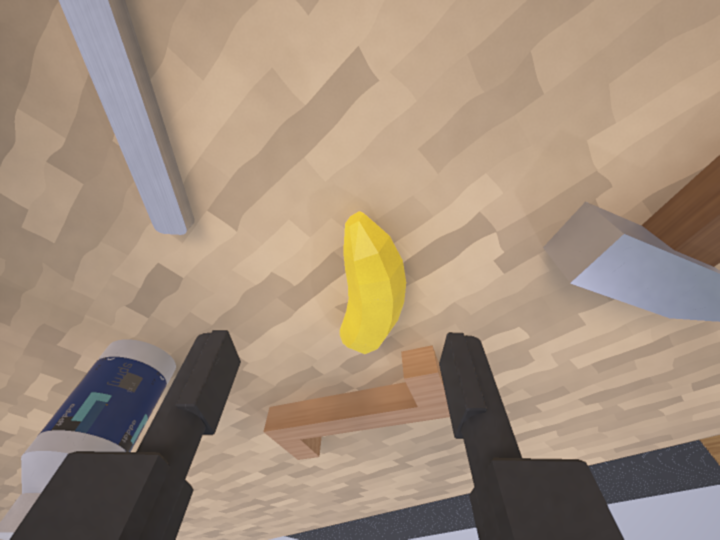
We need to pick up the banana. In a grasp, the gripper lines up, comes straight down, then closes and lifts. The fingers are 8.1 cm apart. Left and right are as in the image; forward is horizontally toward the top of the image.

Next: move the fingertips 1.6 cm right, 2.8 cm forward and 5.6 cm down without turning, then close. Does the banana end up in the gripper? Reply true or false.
false

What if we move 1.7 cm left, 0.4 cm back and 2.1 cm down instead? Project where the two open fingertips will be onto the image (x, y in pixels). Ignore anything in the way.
[216, 314] and [395, 315]

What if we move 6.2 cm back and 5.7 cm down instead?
[287, 334] and [410, 335]

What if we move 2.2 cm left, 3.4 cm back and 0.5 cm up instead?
[202, 401] and [382, 403]

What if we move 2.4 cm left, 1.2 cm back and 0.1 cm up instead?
[184, 366] and [378, 368]

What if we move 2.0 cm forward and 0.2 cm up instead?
[218, 315] and [453, 317]

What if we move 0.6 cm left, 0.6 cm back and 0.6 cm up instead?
[217, 367] and [425, 369]

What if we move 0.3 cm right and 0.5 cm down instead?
[246, 335] and [446, 338]
